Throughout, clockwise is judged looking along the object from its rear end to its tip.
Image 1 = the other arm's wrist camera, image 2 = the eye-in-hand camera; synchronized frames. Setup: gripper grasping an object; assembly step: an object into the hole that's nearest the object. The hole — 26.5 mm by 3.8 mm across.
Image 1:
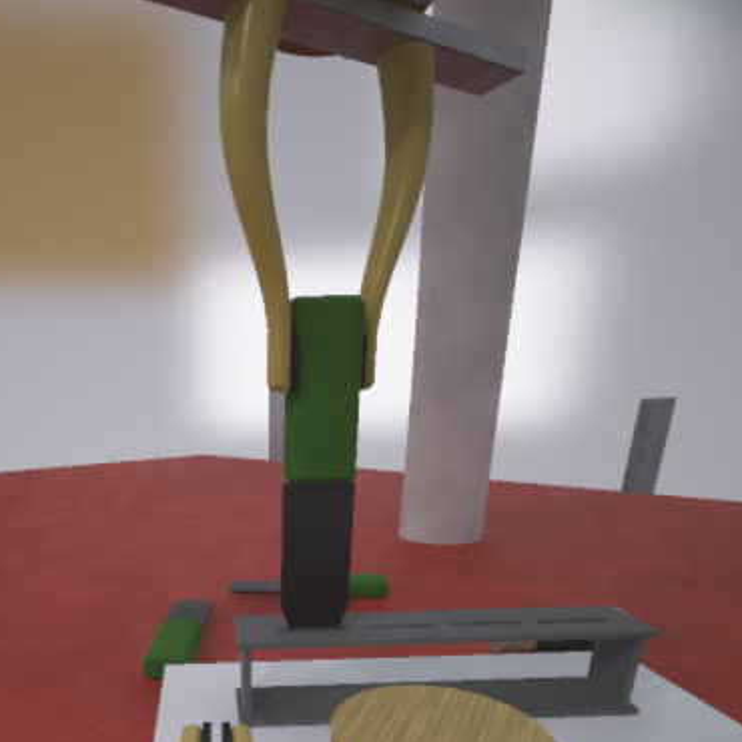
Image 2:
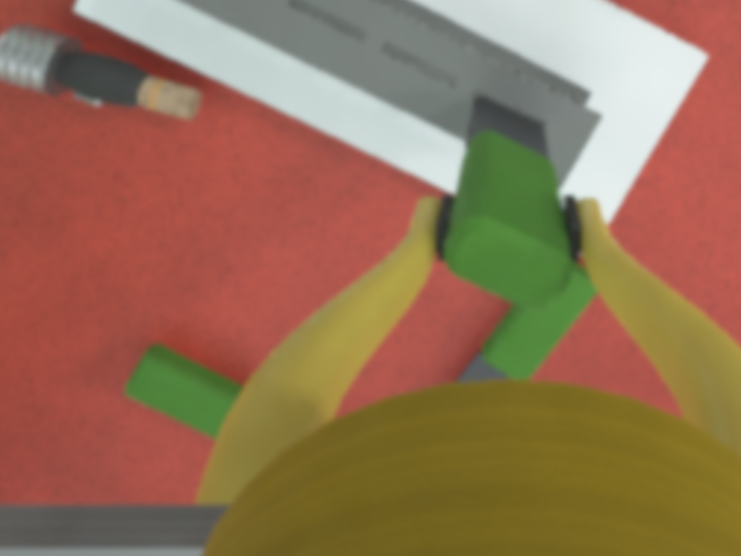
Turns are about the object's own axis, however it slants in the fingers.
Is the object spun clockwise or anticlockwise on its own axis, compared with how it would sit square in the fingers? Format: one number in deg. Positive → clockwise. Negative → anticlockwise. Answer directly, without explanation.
27
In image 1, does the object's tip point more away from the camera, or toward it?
Away
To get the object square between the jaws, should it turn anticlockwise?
Yes
